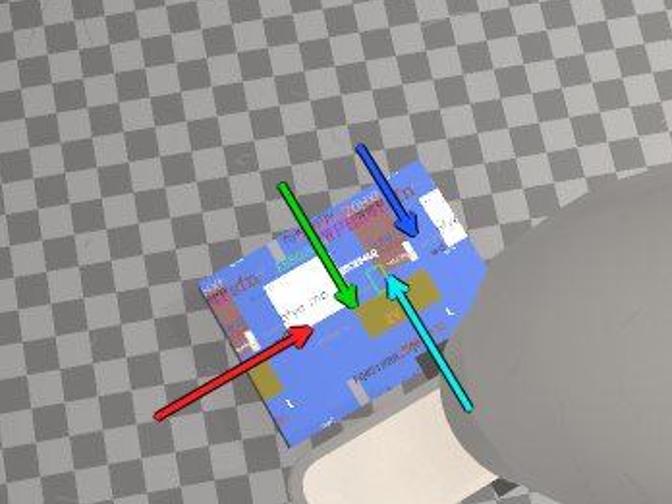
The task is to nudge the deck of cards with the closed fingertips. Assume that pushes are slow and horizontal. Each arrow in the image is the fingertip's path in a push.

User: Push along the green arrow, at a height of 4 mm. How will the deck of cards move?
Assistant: It slides along with almost no turn.
